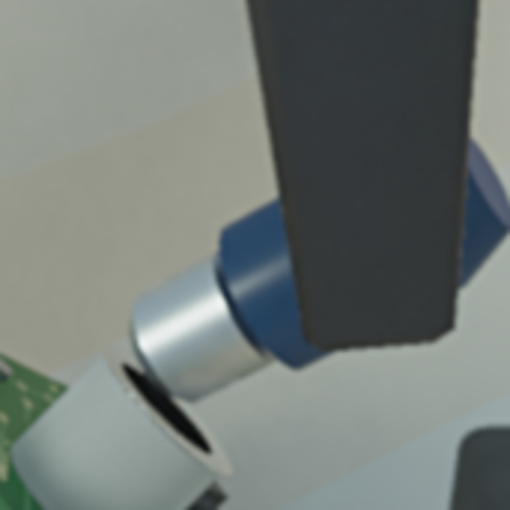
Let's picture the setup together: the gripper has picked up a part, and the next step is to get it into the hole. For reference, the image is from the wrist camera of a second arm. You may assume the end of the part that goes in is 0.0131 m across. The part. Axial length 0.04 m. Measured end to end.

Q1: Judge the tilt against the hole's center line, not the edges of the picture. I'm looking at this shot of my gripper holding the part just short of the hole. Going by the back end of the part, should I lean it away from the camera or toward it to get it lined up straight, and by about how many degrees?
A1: Away from the camera, 13.7°

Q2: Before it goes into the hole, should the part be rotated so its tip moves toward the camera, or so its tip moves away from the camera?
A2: It should be rotated so its tip moves toward the camera.

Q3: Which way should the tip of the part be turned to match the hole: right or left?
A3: Right

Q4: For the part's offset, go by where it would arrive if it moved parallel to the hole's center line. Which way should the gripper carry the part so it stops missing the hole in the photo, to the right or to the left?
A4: It should carry it to the right.

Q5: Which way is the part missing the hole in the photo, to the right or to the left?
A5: It's missing it to the left.

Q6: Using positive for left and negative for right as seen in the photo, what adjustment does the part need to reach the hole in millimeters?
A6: -5.0 mm
